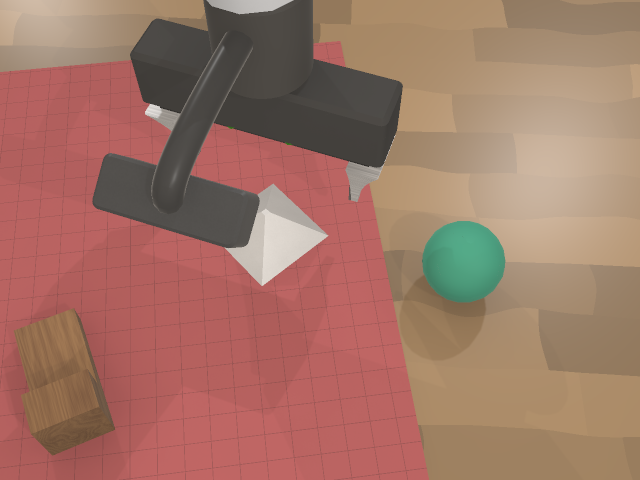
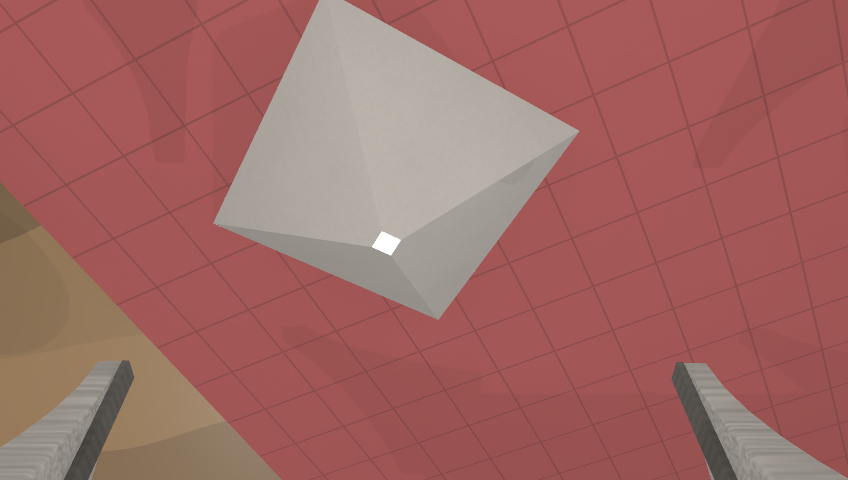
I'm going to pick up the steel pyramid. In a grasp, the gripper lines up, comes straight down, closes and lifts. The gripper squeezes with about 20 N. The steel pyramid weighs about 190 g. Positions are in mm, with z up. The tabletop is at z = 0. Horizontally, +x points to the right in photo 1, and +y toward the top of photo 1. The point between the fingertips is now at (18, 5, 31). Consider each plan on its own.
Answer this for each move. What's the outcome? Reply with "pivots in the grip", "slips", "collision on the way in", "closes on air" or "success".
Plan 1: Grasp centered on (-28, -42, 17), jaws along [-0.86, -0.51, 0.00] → collision on the way in
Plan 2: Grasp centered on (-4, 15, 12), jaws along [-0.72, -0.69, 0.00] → closes on air
